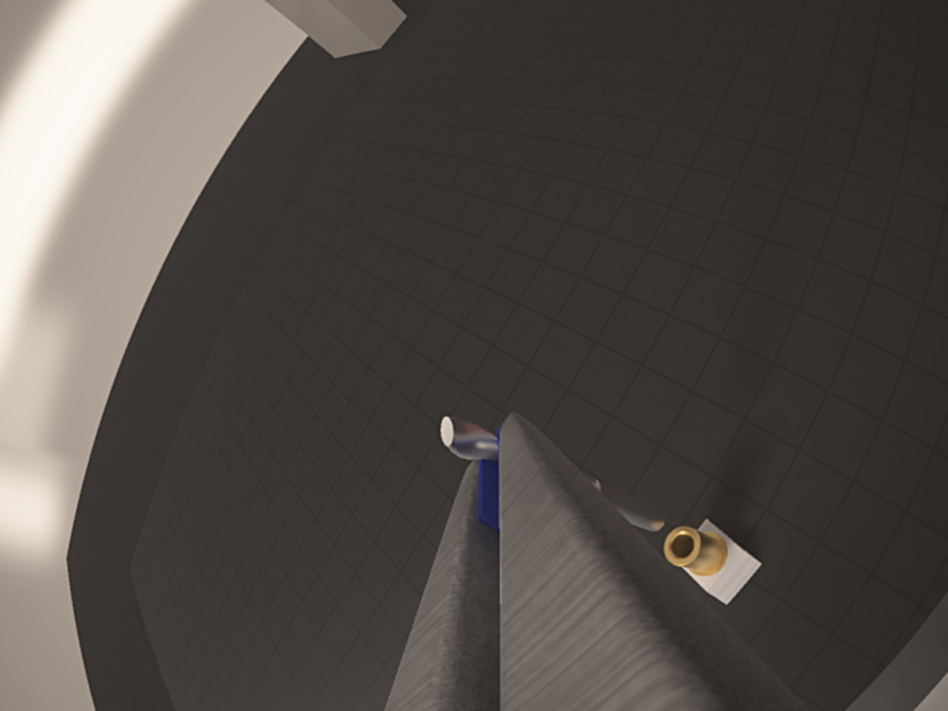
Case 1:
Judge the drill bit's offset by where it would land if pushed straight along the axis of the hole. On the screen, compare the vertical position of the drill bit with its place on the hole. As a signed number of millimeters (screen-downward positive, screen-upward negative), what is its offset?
-6 mm
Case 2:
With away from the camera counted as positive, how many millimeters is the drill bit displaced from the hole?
9 mm
